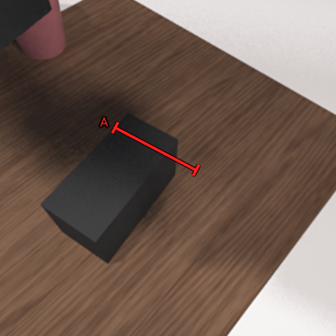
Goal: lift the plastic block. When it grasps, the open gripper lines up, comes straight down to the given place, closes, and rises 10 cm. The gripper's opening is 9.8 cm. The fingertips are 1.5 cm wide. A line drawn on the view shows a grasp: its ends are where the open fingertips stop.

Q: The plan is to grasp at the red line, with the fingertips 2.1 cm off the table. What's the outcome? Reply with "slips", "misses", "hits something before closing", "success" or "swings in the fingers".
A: success
